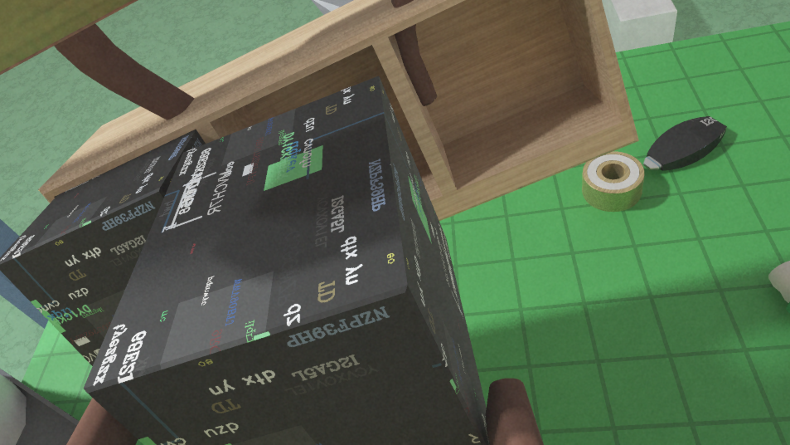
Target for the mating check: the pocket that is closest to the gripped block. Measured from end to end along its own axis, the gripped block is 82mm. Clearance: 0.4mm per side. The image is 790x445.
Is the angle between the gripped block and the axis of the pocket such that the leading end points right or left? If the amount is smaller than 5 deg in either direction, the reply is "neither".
neither
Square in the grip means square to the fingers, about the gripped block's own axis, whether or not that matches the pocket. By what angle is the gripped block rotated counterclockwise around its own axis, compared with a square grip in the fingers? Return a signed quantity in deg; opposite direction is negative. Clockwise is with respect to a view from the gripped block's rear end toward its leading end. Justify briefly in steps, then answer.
Across its leading end, its midline runs from (237, 227) to (413, 164)
Square in the fingers, that would run from (225, 197) to (418, 195)
So it's rolled about 23° counterclockwise
=> 23
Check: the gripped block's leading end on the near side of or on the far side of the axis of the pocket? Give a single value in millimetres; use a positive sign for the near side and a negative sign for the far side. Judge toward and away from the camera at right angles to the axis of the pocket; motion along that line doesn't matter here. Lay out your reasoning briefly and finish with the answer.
Leading end at (322, 196), pocket at (330, 160)
Gap along the axis ≈ 30.6 mm
Pushed straight in, it lands at (327, 153)
Its miss has a component of 6.1 px to the near side
Scale that way ≈ 2.62 px/mm
Offset = 6.1 / 2.62 = 2.3 mm
=> 2.3
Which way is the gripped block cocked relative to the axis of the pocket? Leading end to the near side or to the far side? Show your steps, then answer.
If it were straight, the gripped block would be seen about 29° from end-on
It's seen about 34° from end-on
Its rear end leans 34 - 29 = 5° to the far side, so its leading end points to the near side
=> Near side
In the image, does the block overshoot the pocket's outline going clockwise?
Yes.
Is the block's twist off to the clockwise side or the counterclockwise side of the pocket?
clockwise
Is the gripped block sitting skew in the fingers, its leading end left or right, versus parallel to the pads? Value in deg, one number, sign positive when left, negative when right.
2
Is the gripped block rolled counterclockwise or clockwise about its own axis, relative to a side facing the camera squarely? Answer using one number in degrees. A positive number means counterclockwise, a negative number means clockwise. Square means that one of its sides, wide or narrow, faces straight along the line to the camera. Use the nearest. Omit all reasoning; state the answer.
26
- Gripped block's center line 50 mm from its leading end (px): (317, 318)
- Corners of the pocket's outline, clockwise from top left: (209, 122), (372, 44), (442, 195), (296, 256)
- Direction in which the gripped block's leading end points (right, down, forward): [-0.04, -0.58, 0.82]
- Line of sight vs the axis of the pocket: 25 deg
